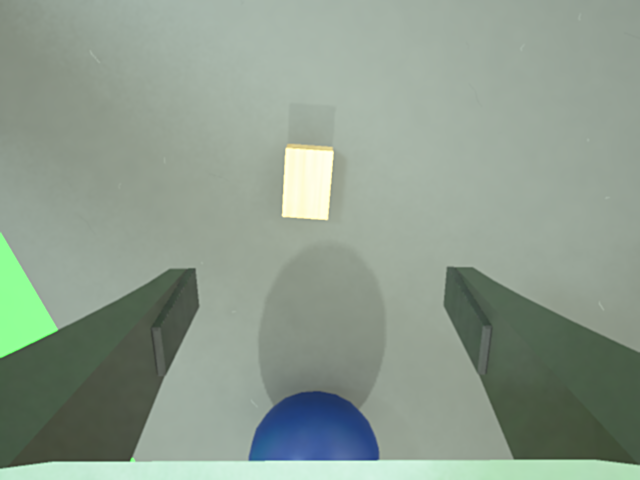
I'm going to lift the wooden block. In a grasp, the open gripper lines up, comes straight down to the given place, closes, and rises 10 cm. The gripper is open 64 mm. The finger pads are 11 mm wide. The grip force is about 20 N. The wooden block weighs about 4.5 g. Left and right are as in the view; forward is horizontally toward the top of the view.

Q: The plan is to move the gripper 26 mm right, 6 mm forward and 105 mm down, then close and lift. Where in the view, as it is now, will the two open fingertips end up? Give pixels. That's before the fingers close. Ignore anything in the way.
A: (307, 175) and (448, 174)

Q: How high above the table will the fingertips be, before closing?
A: 5 mm

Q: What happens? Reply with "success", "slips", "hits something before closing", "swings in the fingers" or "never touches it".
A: hits something before closing
